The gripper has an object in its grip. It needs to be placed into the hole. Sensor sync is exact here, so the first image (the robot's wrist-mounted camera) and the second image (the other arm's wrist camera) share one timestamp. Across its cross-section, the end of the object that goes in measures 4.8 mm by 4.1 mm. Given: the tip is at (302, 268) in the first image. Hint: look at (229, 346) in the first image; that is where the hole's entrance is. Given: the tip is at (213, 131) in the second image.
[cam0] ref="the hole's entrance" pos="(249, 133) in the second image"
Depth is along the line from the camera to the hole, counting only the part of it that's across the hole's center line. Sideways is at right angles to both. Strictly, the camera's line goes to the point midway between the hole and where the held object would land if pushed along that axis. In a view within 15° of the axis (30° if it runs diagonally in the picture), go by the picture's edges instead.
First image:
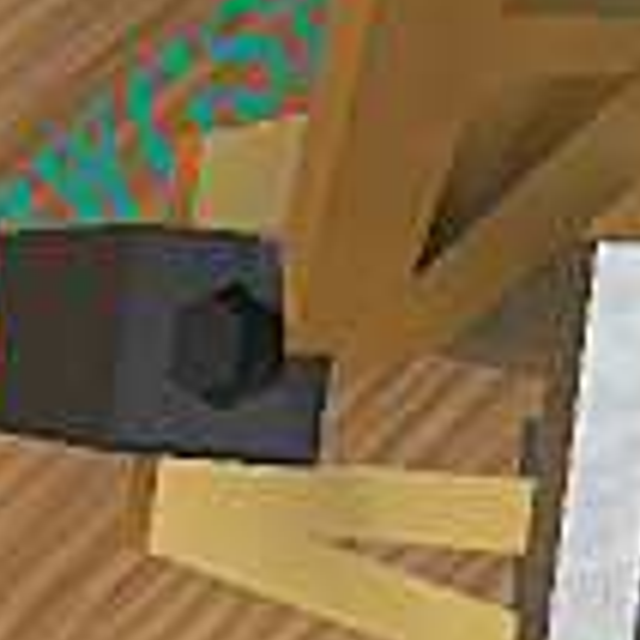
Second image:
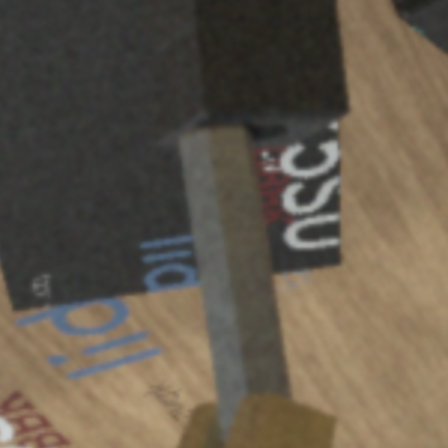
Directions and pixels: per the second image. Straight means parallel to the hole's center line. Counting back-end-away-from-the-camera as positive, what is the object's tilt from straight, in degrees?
3 degrees
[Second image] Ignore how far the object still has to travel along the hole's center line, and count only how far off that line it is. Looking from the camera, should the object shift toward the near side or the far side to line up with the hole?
Far side
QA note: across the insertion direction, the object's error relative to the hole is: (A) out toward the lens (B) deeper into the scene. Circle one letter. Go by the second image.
A
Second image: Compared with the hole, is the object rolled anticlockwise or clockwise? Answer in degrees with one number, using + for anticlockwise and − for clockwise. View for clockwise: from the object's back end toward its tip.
3
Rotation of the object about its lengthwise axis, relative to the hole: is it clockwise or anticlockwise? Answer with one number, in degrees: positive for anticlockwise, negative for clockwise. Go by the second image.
3
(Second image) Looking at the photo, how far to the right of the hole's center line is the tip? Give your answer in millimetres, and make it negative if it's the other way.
-2.2
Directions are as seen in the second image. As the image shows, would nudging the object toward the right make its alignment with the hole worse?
No
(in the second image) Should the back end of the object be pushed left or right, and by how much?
Left, 3°
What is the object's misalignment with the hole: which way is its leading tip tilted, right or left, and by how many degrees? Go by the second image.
Left, 3 degrees
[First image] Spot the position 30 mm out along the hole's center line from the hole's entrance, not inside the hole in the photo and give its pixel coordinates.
(565, 365)
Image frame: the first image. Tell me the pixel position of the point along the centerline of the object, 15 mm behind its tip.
(445, 290)
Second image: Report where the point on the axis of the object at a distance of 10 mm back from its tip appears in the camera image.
(236, 277)
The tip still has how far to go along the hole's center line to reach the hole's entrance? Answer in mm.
0.5 mm
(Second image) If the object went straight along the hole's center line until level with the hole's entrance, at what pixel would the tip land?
(213, 124)
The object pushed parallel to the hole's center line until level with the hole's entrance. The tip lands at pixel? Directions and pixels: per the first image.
(298, 268)
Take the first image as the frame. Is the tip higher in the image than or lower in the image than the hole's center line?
Higher
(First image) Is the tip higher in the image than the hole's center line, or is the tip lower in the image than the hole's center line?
Higher
